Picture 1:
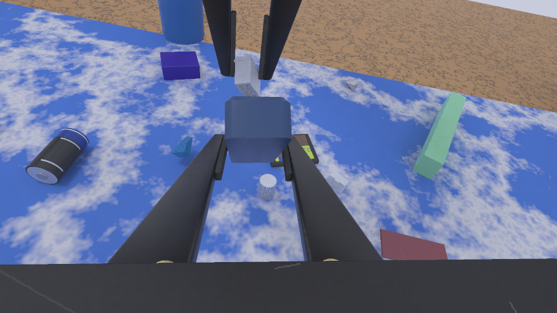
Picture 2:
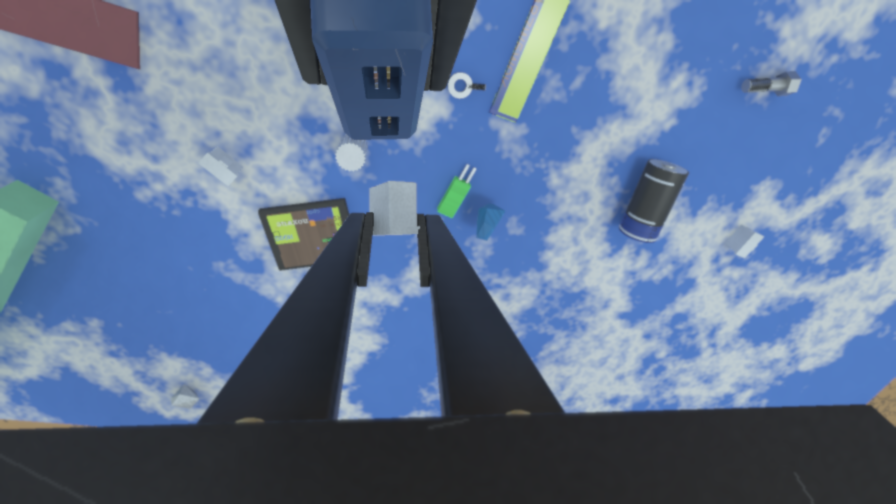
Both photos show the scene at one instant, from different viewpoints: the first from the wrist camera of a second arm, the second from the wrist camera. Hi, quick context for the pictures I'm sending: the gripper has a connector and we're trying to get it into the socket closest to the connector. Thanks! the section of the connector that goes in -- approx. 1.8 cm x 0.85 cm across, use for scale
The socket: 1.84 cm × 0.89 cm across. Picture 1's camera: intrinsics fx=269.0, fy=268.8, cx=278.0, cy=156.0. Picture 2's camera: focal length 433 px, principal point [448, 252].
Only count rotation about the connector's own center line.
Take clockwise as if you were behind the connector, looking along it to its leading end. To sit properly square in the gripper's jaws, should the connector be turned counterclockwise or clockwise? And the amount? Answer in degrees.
counterclockwise, 22°
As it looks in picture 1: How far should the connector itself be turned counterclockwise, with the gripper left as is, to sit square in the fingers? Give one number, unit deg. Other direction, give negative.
-22
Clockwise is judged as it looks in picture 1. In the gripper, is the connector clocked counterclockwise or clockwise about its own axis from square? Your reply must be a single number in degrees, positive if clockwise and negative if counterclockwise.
-22
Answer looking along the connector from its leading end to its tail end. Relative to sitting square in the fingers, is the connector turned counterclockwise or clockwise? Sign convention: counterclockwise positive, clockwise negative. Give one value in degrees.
22
